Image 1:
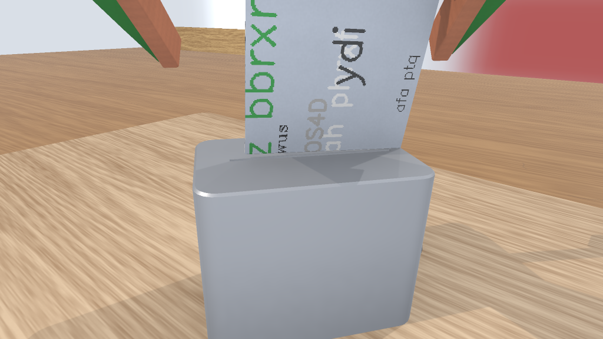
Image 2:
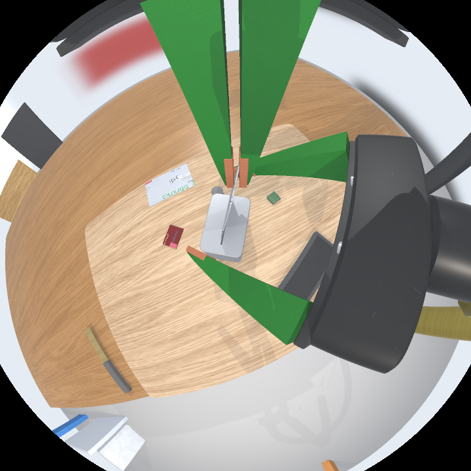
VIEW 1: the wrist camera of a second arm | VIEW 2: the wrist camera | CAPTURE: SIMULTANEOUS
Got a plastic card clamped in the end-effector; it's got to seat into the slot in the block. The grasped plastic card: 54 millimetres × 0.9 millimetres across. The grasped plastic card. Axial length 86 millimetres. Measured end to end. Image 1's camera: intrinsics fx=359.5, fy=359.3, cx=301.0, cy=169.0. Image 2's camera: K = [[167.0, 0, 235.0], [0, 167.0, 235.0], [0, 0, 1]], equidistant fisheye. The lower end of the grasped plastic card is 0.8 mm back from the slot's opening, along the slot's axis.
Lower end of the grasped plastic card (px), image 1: [326, 150]
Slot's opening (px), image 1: [314, 154]
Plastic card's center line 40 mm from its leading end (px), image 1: [344, 23]
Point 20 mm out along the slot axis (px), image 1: [316, 93]
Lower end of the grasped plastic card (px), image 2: [225, 216]
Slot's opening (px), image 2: [226, 220]
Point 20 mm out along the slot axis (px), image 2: [224, 213]
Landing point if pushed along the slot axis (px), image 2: [225, 216]
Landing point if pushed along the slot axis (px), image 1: [326, 152]
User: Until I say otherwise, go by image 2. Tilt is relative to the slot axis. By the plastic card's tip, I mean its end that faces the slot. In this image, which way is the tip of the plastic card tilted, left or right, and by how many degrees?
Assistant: Left, 10 degrees
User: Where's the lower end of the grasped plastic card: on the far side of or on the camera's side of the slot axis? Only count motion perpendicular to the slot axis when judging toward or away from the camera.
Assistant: Far side
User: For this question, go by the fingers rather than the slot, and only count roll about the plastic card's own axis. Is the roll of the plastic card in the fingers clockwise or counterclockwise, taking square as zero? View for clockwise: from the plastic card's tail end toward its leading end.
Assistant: Clockwise
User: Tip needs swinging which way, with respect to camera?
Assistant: Toward the camera.
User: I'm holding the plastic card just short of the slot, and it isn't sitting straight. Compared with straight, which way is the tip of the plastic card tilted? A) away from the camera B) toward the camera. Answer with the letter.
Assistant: A
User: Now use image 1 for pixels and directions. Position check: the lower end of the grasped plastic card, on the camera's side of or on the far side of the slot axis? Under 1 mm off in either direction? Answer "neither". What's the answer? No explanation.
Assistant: Far side
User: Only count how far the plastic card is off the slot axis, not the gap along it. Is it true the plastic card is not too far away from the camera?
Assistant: No
